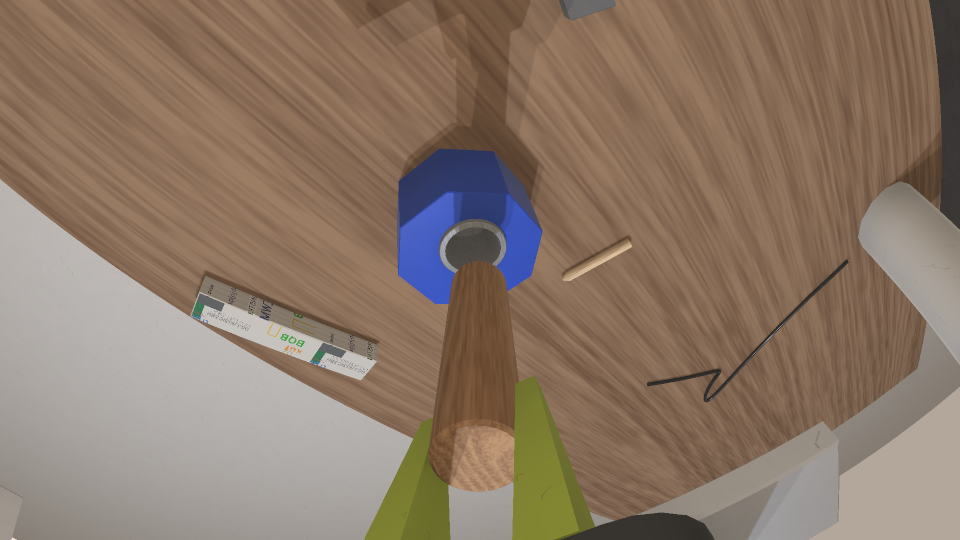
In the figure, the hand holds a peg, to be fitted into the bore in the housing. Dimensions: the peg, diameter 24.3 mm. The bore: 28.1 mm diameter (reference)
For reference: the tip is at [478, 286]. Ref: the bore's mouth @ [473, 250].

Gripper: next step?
Swing the peg's rear end 5° right and 21° farther from the camera, pivoting on its tip. Shift the peg 6 mm farther from the camera. Then push it straight in.
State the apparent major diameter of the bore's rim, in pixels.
56 px
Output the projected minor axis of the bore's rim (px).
44 px
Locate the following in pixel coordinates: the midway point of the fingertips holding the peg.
[480, 404]
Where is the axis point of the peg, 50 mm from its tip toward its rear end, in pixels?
[478, 339]
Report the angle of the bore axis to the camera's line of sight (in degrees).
39°
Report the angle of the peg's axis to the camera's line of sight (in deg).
22°
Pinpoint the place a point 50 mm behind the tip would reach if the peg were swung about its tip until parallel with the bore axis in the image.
[498, 375]
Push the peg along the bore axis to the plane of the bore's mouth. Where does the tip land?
[469, 241]
